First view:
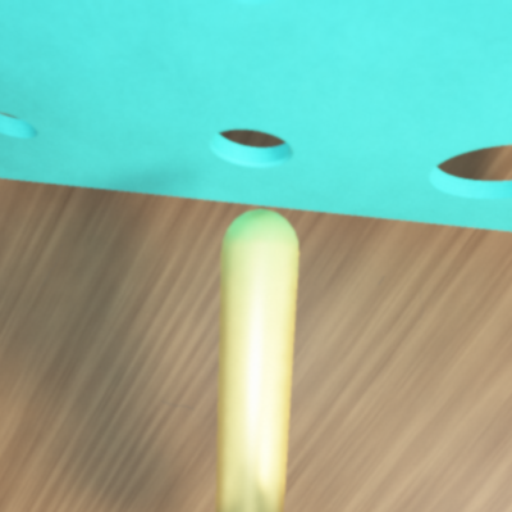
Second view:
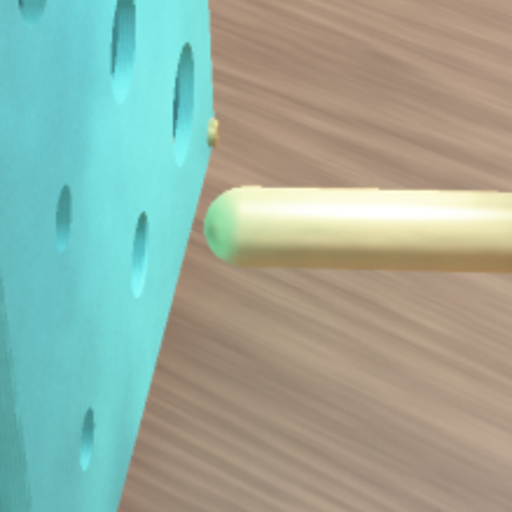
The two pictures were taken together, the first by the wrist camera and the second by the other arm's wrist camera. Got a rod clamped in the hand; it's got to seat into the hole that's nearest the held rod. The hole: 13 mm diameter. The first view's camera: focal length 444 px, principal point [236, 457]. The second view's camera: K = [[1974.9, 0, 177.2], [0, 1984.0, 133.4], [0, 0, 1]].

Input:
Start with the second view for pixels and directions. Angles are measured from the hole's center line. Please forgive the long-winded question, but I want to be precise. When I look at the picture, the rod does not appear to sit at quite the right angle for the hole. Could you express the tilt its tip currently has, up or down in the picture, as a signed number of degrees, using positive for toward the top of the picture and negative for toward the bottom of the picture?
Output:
-3°
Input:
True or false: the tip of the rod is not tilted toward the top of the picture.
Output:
True
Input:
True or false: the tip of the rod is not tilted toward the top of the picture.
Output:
True
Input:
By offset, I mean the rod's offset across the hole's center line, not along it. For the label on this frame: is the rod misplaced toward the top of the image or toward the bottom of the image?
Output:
Top
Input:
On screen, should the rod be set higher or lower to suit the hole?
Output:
lower
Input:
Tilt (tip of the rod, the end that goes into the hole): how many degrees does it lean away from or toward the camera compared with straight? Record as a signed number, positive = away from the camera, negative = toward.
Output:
-3°
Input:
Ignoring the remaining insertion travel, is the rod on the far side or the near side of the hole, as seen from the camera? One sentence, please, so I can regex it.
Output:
It is on the near side.
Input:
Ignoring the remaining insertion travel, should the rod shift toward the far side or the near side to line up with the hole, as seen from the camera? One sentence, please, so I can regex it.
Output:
It should shift toward the far side.
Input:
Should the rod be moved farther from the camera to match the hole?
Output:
Yes
